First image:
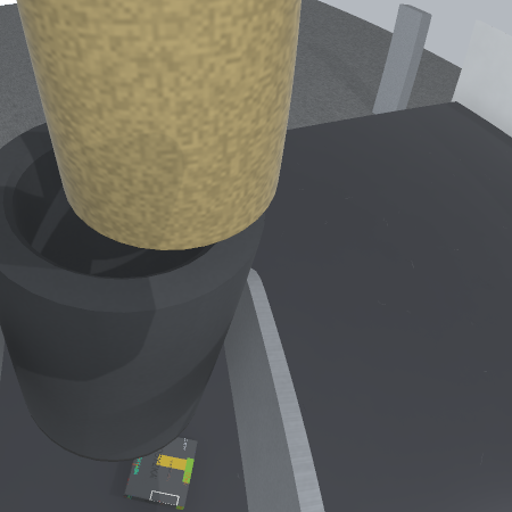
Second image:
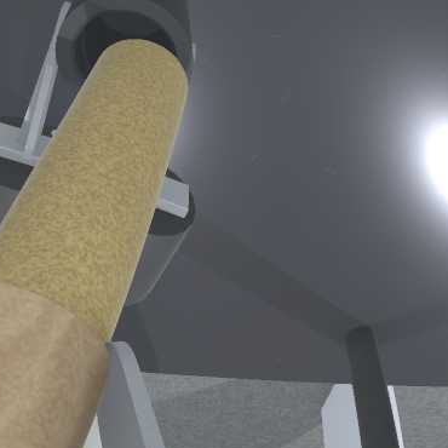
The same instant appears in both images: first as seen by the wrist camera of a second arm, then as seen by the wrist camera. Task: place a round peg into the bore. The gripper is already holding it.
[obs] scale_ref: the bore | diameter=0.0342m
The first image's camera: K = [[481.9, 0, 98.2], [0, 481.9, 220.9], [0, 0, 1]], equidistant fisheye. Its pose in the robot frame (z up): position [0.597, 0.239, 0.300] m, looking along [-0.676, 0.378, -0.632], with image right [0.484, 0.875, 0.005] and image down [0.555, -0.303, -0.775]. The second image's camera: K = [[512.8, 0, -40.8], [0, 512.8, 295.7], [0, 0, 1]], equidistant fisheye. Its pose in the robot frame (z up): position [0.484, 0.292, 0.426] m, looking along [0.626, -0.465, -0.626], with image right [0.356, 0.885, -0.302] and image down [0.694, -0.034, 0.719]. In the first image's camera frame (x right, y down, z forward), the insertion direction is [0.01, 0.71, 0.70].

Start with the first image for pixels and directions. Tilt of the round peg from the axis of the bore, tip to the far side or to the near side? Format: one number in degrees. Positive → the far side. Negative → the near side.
+4.1

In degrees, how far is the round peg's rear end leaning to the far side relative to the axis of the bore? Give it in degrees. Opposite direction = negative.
-4.1

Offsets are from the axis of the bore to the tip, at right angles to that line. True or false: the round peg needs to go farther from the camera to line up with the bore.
True

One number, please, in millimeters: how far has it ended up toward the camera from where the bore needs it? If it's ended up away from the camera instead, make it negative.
+2.0 mm

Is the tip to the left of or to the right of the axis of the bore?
Right

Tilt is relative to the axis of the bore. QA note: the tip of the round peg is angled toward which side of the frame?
Right

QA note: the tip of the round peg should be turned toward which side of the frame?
Left
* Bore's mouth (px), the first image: (118, 188)
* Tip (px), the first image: (170, 164)
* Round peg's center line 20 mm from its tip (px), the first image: (163, 41)
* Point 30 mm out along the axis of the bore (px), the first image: (121, 6)
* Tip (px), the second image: (140, 82)
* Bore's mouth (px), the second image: (123, 58)
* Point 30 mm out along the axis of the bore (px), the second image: (115, 101)
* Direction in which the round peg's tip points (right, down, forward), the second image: [0.44, -0.76, 0.48]
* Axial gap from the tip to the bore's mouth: 7.2 mm
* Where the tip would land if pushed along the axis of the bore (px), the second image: (141, 72)
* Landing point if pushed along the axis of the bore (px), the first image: (165, 200)

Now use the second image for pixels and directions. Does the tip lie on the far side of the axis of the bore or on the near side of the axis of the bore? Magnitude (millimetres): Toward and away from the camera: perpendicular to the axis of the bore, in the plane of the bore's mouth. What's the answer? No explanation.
Far side, 4.1 mm

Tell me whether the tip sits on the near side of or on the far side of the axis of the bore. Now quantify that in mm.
Far side, 4.1 mm

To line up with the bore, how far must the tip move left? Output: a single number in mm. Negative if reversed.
+6.8

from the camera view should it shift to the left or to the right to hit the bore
to the left
